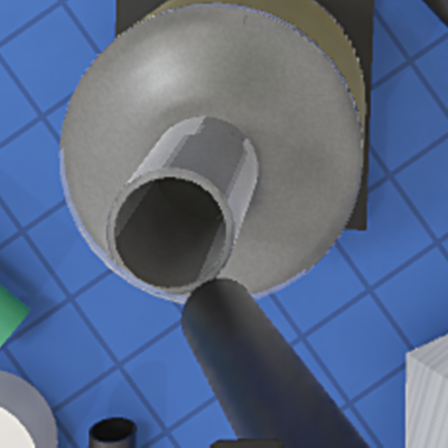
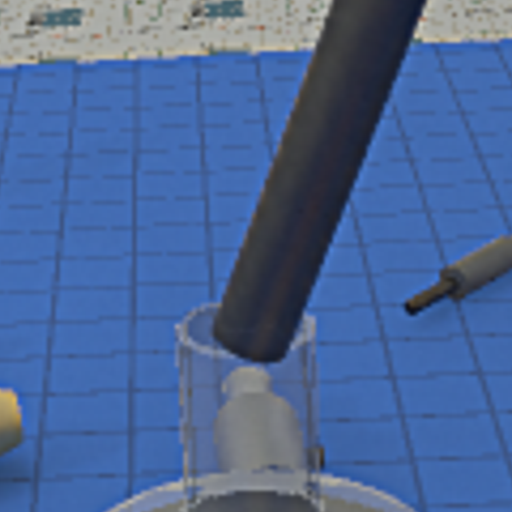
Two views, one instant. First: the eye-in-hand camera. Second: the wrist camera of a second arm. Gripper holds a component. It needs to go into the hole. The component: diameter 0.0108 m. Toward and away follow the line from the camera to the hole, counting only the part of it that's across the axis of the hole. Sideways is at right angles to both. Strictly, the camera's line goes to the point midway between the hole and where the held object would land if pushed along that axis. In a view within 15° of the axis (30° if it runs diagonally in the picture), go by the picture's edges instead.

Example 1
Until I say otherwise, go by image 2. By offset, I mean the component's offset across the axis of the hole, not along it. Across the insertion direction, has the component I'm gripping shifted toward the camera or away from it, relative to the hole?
It has shifted toward the camera.
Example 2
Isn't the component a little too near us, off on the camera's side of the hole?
Yes
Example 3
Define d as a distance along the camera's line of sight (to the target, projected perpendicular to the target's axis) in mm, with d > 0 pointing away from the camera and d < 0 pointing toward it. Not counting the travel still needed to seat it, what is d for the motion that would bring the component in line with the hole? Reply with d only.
13
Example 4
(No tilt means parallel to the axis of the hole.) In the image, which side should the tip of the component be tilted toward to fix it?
Right
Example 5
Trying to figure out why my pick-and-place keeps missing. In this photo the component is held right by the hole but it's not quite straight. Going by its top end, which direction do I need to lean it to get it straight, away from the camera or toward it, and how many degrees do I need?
Away from the camera, 6.5°
